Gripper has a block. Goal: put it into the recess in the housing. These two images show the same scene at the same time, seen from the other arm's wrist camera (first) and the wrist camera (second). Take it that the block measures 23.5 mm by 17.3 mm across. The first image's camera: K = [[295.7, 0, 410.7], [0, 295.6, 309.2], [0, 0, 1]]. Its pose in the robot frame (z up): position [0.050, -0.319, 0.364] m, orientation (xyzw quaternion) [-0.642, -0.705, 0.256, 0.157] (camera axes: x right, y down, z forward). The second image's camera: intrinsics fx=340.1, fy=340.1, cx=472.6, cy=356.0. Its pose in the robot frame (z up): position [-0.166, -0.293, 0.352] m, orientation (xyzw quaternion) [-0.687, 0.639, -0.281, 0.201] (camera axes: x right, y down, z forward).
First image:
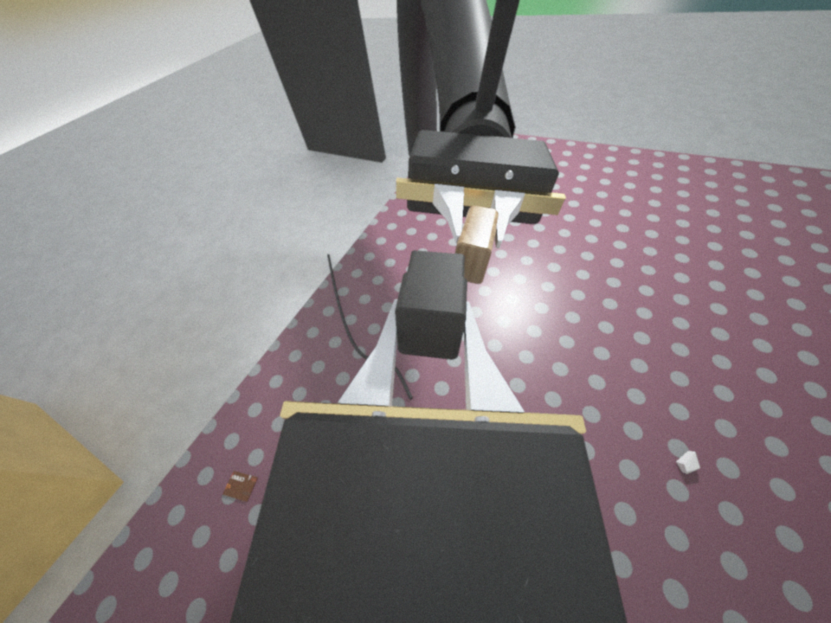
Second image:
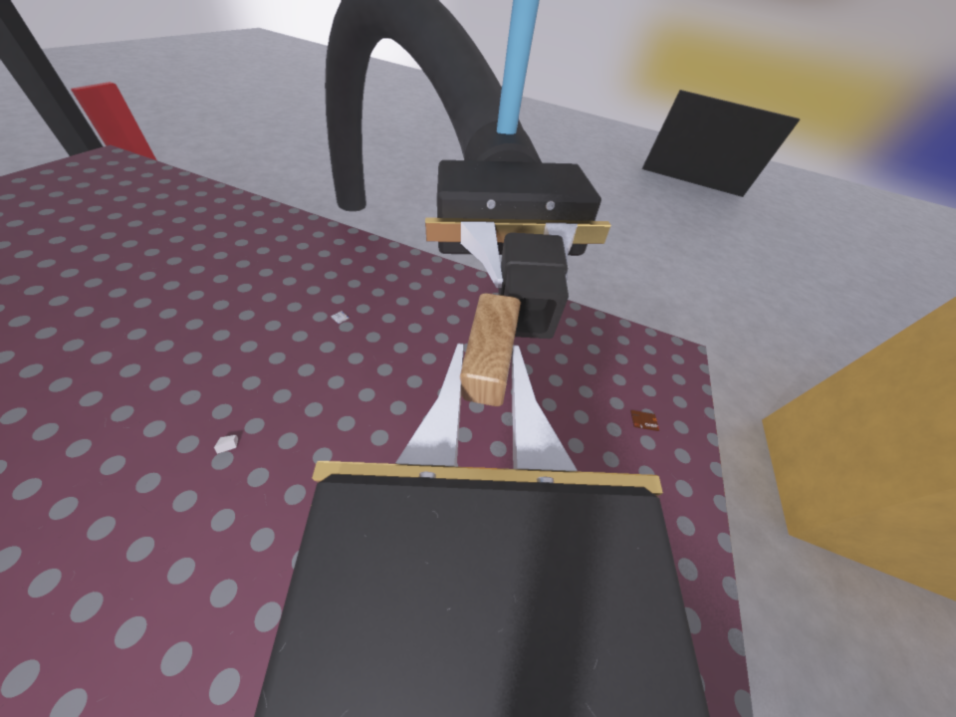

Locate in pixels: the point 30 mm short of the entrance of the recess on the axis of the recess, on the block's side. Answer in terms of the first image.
(440,241)

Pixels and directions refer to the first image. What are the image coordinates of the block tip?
(469,265)

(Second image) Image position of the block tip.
(498,311)

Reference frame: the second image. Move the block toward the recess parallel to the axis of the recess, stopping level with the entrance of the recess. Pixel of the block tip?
(498,305)

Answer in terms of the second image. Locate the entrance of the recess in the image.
(532,316)

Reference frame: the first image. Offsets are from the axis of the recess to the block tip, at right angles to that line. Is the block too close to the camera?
Yes.

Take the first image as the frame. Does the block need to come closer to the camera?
No.

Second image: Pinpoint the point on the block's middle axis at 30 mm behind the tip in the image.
(486,370)

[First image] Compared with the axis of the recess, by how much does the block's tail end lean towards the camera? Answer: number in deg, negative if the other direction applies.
-4

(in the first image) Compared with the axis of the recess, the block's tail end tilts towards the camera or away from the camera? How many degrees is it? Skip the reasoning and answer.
away, 4°

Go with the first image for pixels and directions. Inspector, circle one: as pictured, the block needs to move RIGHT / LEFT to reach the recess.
Left

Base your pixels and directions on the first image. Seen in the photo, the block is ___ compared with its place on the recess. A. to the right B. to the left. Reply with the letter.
A

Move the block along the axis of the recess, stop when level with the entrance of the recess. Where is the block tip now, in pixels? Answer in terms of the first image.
(469,270)

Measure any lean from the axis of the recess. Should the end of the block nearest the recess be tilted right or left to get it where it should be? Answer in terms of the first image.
right

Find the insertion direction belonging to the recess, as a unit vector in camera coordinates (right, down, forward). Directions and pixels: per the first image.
[-0.14, 0.76, -0.64]

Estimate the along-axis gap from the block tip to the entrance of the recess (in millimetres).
3.7 mm

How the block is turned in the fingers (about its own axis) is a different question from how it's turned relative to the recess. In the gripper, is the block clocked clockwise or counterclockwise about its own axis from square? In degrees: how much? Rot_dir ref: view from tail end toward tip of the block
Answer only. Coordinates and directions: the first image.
0°

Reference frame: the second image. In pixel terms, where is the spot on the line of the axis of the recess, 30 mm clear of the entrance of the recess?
(536,372)

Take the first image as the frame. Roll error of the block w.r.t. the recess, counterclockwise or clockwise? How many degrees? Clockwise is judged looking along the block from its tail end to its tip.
counterclockwise, 2°

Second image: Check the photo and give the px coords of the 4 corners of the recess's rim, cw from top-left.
(517,297), (558,299), (546,333), (510,331)

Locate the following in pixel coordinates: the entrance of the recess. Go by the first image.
(435,276)

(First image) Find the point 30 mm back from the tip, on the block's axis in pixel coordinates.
(478,234)

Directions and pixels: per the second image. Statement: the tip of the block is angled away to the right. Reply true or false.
true

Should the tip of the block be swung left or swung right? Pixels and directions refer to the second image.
It should be swung left.
